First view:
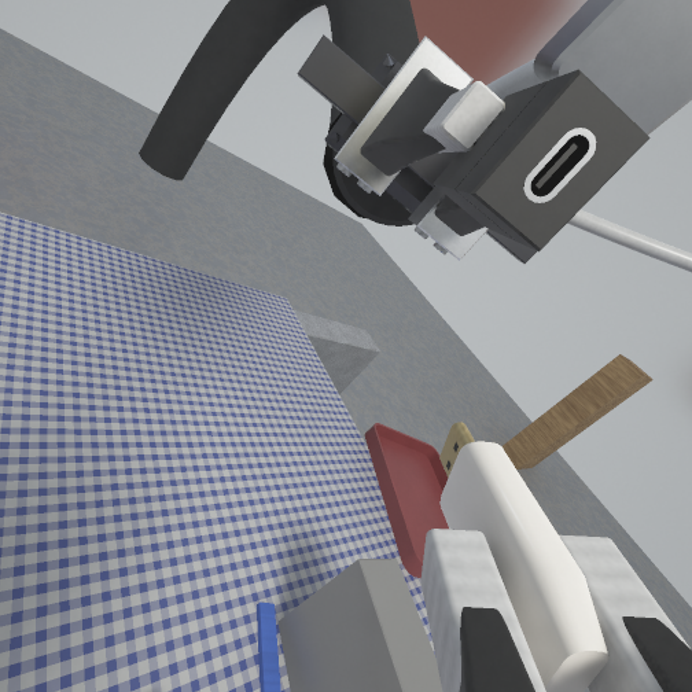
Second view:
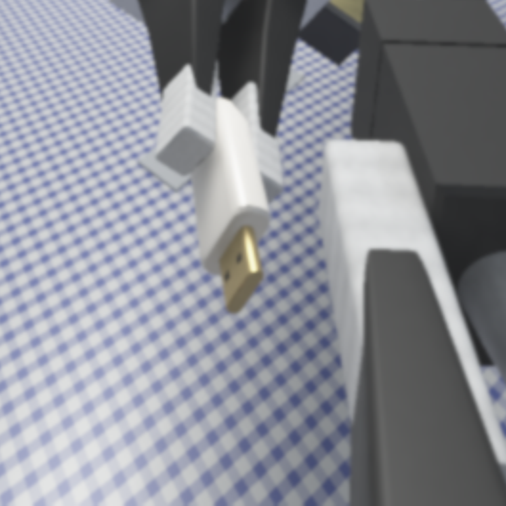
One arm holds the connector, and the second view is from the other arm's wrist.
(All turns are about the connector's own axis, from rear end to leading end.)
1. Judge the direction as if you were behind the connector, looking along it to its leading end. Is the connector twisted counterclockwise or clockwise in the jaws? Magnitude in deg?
10° clockwise

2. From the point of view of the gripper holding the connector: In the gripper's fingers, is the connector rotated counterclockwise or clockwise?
Clockwise

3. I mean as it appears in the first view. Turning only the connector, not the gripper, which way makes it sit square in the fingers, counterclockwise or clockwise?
Counterclockwise
